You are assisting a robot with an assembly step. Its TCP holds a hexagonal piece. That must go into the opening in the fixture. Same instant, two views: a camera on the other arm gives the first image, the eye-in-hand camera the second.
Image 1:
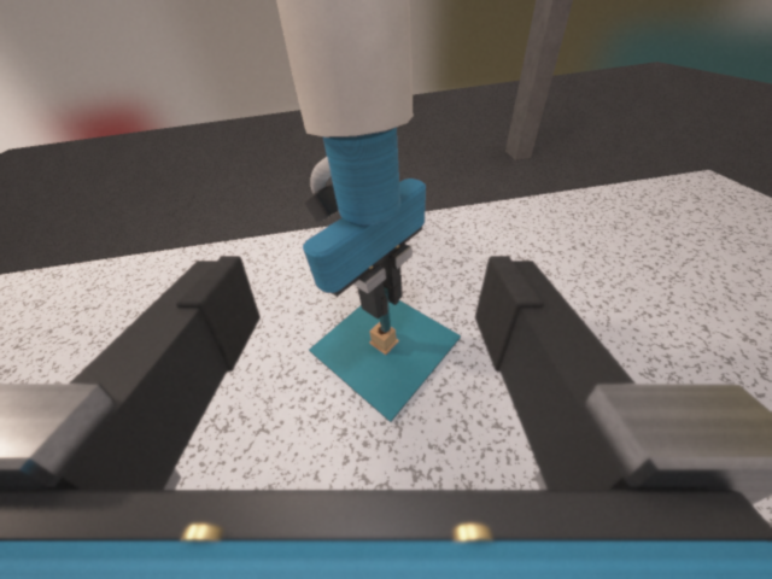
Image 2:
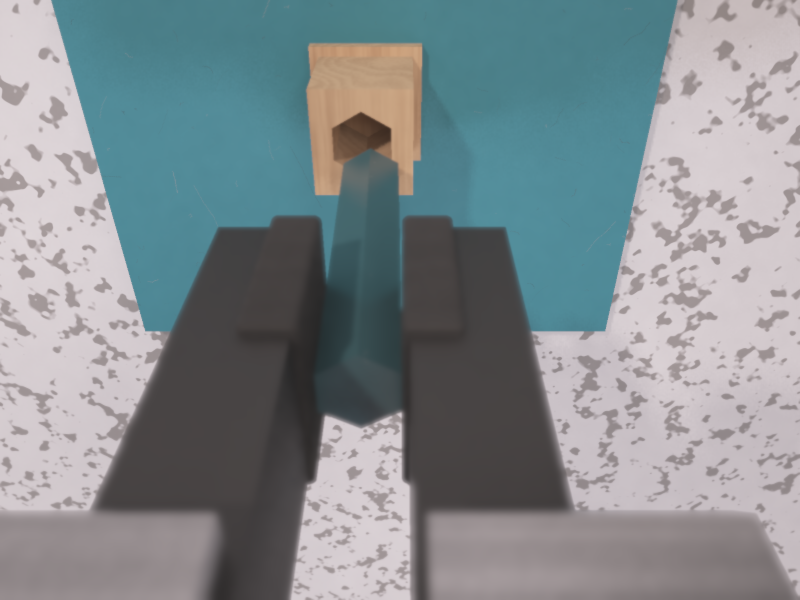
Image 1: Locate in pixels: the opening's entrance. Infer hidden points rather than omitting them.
(382,330)
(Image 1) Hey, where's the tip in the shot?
(386,328)
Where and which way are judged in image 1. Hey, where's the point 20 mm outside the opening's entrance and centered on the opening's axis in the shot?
(380,319)
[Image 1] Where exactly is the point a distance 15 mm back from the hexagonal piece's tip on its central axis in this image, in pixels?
(385,320)
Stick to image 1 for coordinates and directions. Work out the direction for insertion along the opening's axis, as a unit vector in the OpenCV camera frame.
[0.09, 0.69, 0.71]
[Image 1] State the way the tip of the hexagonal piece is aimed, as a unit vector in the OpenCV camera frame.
[0.07, 0.70, 0.71]
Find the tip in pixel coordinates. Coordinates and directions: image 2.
(371,177)
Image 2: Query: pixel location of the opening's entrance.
(362,144)
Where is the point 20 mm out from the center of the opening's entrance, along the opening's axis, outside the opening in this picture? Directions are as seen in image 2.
(356,190)
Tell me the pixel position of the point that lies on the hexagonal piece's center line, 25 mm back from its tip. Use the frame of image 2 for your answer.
(367,243)
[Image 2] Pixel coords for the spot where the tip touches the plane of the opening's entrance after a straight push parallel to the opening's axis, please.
(372,165)
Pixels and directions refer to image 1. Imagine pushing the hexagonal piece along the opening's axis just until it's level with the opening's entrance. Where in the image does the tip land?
(386,331)
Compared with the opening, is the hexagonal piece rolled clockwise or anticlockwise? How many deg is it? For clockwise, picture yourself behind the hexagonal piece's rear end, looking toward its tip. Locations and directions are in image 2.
0°
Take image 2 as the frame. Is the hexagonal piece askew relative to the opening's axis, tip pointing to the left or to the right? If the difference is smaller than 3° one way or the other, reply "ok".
ok
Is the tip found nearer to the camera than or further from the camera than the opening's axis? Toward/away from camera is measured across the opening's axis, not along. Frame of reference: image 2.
Further
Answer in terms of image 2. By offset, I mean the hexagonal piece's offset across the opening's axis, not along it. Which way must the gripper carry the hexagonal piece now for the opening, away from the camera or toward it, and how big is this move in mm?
Toward the camera, 4.2 mm.
